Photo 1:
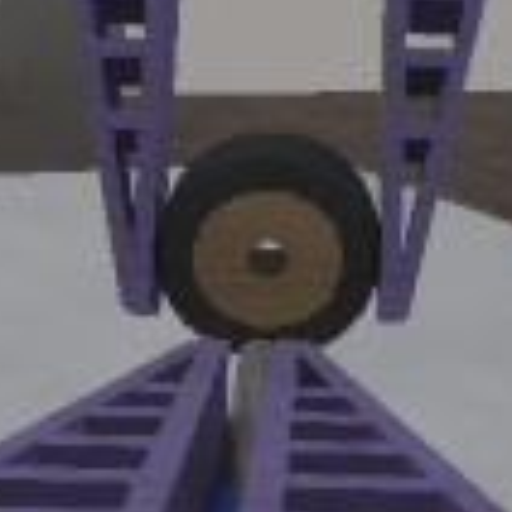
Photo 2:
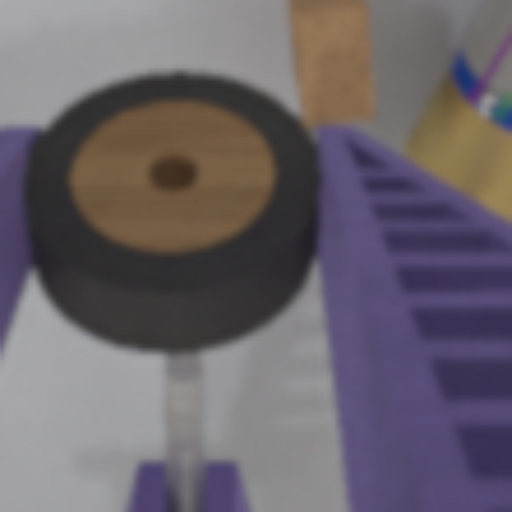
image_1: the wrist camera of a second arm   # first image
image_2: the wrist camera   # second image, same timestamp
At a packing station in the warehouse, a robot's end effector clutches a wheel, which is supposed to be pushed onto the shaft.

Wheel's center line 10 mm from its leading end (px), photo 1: (270, 234)
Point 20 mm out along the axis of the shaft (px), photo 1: (266, 306)
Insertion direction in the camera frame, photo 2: [-0.03, 0.85, 0.52]
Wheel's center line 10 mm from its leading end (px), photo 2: (173, 178)
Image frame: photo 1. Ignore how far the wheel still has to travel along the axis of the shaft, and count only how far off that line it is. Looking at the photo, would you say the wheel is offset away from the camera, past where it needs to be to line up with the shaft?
No
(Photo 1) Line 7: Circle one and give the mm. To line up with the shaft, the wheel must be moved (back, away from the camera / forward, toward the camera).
Back, away from the camera, 5 mm
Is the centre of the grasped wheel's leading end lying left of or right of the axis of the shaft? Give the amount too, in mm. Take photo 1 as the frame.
Left, 1 mm
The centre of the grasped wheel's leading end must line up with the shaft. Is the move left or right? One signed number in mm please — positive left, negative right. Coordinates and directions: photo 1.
-1
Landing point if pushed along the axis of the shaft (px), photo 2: (180, 397)
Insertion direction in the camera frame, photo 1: [0.01, 0.22, -0.97]
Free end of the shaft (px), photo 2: (183, 366)
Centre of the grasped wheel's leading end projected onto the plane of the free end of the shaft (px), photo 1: (258, 323)
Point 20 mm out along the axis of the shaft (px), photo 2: (180, 249)
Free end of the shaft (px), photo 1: (259, 358)
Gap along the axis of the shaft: 26 mm
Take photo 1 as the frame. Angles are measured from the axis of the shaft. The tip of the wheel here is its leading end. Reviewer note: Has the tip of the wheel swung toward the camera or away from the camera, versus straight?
The tip has swung 5° away from the camera.
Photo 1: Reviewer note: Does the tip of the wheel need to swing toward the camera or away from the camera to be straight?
The tip needs to swing 5° toward the camera.
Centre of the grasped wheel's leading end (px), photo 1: (267, 260)
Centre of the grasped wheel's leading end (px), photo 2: (176, 239)
